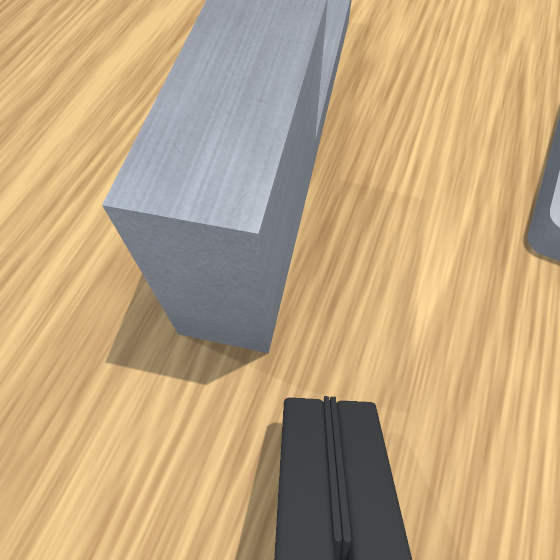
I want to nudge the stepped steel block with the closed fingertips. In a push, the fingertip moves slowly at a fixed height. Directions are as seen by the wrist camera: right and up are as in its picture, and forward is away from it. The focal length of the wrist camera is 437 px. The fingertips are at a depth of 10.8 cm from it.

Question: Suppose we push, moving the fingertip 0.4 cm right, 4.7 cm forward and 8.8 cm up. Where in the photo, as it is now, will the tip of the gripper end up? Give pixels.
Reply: [323, 137]

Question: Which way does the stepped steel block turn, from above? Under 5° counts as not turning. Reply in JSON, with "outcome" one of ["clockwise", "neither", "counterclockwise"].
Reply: {"outcome": "neither"}

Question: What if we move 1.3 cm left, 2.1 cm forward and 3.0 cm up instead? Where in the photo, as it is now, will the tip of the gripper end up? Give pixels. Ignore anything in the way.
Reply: [275, 306]

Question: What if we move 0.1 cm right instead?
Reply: [332, 432]
